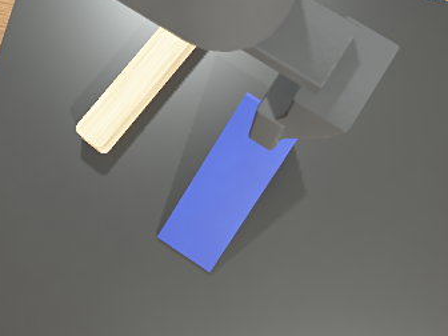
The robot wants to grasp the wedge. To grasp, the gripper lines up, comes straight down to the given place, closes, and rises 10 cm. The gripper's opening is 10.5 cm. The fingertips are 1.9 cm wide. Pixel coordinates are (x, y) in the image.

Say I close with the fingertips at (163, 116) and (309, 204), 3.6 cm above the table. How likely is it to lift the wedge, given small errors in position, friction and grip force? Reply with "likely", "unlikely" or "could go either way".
unlikely
